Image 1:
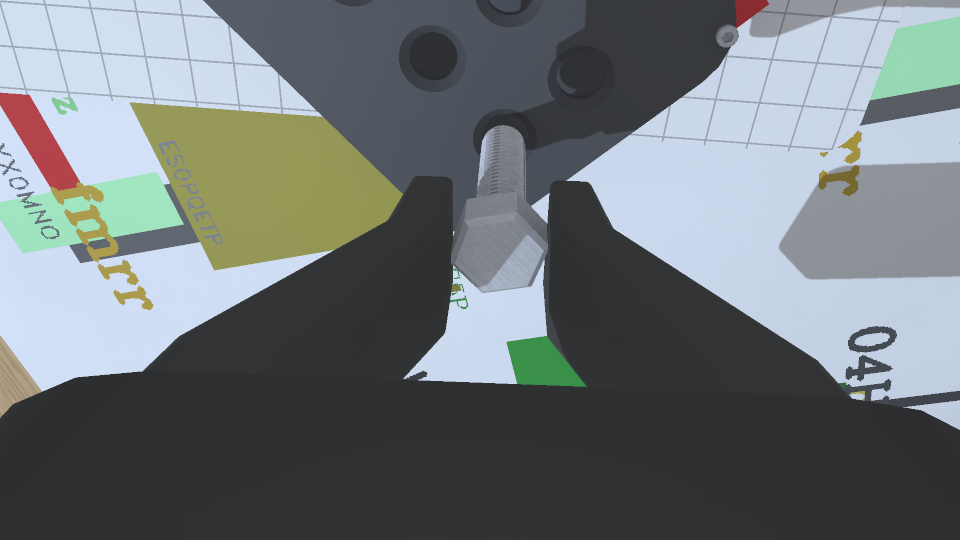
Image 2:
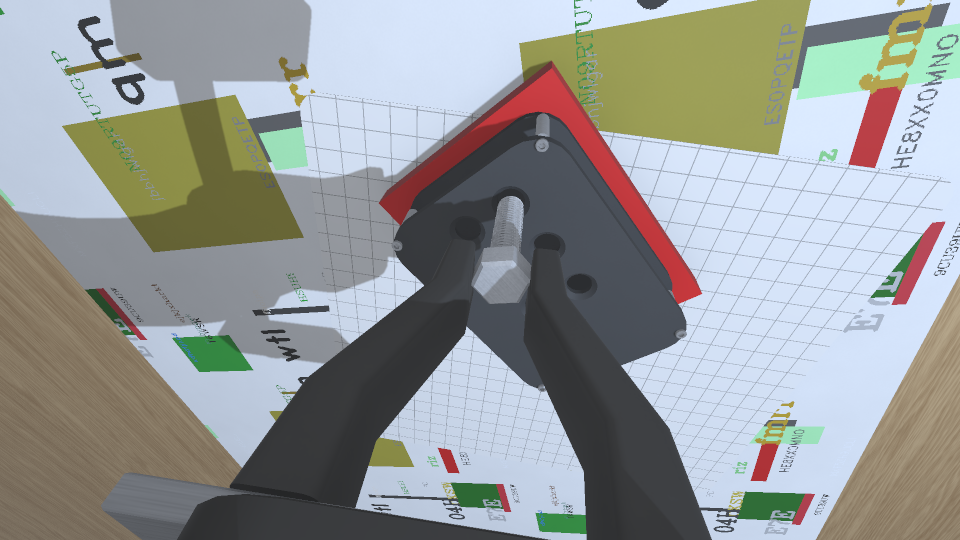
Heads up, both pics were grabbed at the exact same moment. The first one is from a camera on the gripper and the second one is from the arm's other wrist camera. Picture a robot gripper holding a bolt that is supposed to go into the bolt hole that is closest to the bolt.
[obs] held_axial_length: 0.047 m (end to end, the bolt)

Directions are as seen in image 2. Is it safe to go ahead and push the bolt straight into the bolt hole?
Yes. It's lined up and straight, so push it straight in.
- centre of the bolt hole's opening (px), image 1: (504, 139)
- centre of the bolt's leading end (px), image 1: (503, 144)
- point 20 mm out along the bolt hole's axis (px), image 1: (503, 178)
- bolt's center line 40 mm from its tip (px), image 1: (499, 236)
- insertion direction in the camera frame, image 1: [0.03, -0.55, 0.83]
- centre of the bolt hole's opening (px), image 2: (510, 203)
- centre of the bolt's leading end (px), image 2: (510, 207)
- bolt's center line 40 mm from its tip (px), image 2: (502, 270)
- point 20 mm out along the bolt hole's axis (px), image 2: (506, 231)
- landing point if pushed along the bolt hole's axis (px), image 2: (511, 203)
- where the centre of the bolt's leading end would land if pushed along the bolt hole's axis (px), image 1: (503, 139)
